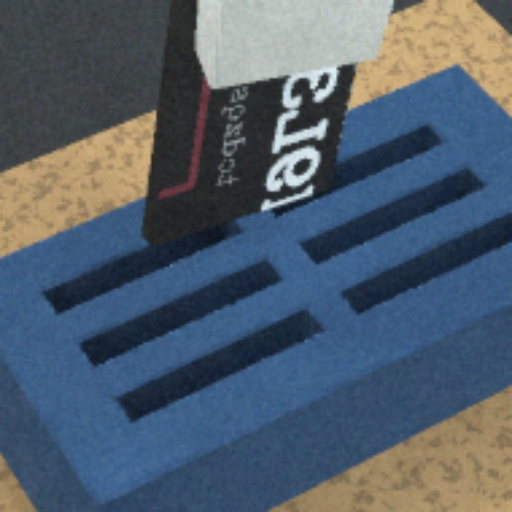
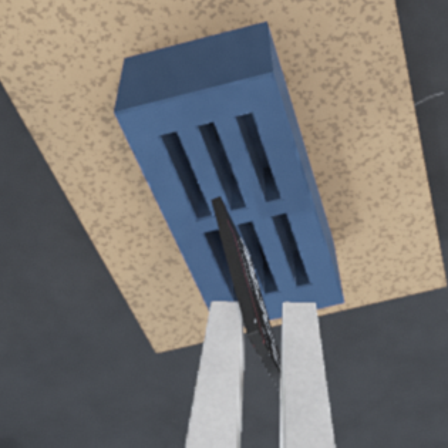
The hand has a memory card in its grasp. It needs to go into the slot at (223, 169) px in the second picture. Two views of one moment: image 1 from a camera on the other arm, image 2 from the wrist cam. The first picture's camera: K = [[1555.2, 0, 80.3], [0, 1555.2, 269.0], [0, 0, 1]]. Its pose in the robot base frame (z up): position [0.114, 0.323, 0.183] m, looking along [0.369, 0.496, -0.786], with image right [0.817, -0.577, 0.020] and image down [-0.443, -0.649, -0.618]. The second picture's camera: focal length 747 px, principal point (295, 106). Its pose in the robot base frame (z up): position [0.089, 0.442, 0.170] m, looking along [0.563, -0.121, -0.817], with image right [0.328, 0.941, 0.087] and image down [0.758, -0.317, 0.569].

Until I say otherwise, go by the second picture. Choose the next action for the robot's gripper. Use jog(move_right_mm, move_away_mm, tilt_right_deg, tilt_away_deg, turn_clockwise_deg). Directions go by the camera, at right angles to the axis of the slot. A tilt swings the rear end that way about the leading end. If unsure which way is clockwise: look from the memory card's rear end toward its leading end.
jog(-1.7, -5.8, -11, -6, 1)
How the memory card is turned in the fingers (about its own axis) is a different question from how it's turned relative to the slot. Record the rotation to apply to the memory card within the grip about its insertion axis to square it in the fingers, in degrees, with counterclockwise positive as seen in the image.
-15.8°
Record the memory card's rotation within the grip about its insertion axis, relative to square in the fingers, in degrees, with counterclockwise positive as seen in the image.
+15.8°
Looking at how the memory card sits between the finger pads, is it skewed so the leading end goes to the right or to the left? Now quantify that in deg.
Left, 15.1 degrees
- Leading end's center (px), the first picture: (237, 213)
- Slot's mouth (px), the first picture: (182, 309)
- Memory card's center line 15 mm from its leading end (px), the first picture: (258, 97)
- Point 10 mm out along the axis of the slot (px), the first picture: (189, 254)
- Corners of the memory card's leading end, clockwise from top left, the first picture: (140, 237), (318, 180), (329, 190), (151, 248)
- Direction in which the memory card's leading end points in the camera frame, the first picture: [-0.08, 0.77, 0.63]
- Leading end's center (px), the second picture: (232, 231)
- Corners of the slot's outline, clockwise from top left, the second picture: (197, 127), (213, 123), (246, 208), (231, 211)
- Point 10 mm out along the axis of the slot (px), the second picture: (223, 199)
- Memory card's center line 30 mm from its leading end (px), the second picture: (267, 355)
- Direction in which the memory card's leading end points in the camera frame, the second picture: [-0.28, -0.64, 0.72]
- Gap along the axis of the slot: 13.5 mm
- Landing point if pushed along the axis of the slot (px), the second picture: (231, 189)
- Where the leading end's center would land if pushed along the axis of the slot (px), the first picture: (226, 288)
